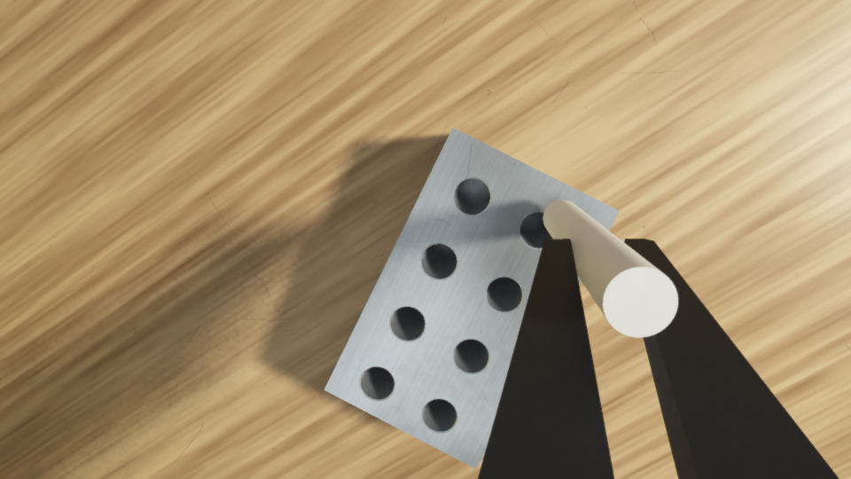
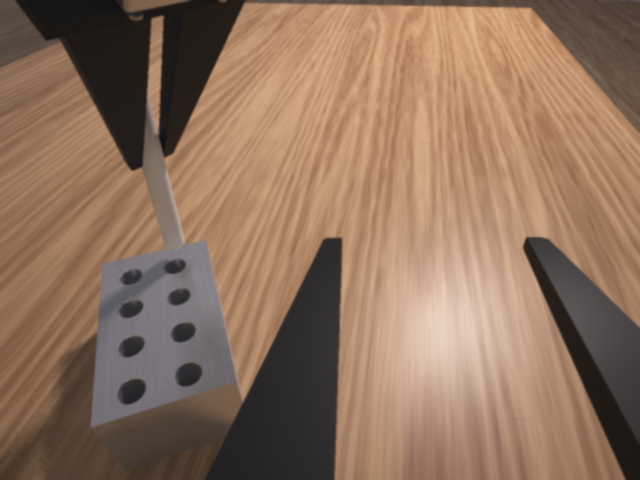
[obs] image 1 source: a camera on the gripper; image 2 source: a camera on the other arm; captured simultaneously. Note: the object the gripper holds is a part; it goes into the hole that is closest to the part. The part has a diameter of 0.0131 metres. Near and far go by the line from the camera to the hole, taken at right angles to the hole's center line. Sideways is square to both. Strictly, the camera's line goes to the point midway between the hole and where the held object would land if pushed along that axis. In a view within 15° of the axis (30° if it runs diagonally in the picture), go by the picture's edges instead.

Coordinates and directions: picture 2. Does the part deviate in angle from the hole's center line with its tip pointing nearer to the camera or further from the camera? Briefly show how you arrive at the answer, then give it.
Tip at (174, 243)
50 mm back along its center line: (157, 180)
If it were straight, that would be at (154, 179)
The difference has a component of 1.5 px nearer to the camera
At about 0.87 px/mm, that's 1.5 / 0.87 = 1.7 mm
Its rear end leans asin(1.7 / 50) = 2° that way, so its tip points further from the camera
=> further
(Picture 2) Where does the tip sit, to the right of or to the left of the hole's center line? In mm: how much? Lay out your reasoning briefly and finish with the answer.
Tip at (174, 243), hole at (174, 266)
Gap along the axis ≈ 11.6 mm
Pushed straight in, it lands at (179, 256)
Its miss has a component of 6.8 px to the right
Scale that way ≈ 1.56 px/mm
Offset = 6.8 / 1.56 = 4.4 mm
=> right, 4.4 mm
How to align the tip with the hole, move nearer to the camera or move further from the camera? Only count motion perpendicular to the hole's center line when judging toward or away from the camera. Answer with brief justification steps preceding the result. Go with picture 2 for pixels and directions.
Tip at (174, 243), hole at (174, 266)
Gap along the axis ≈ 11.6 mm
Pushed straight in, it lands at (179, 256)
Its miss has a component of 7.8 px further from the camera
Scale that way ≈ 0.97 px/mm
Offset = 7.8 / 0.97 = 8.0 mm
=> nearer
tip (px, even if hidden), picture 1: (561, 217)
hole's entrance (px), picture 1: (538, 230)
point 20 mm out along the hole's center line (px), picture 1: (543, 237)
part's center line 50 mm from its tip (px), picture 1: (586, 244)
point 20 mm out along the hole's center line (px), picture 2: (167, 243)
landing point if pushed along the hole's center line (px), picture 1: (557, 214)
